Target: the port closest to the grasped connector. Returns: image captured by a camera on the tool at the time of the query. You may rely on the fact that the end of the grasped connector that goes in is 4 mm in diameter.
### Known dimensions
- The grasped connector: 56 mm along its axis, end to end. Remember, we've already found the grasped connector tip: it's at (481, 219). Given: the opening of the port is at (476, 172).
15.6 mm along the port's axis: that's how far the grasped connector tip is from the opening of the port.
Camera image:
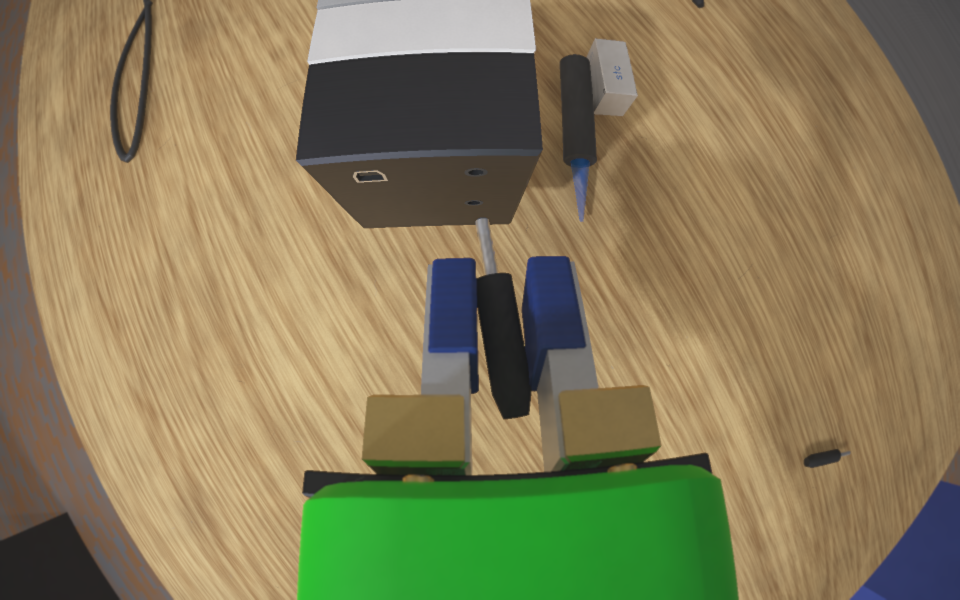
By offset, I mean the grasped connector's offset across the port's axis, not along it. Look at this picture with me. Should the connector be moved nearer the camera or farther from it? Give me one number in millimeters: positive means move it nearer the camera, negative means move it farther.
-2.8 mm
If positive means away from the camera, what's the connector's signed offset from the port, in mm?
-2.8 mm
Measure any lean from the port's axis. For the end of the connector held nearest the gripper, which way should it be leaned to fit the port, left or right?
left
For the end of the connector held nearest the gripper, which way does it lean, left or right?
right
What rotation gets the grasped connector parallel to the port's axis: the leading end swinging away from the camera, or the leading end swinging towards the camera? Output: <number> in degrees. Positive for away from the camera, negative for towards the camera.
-8.4
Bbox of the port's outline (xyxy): [468, 169, 483, 175]
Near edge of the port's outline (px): (475, 169)
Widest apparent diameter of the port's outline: 16 px
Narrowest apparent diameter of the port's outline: 6 px
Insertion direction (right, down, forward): [-0.03, -1.00, 0.07]
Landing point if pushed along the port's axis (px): (480, 168)
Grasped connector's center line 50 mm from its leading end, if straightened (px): (486, 394)
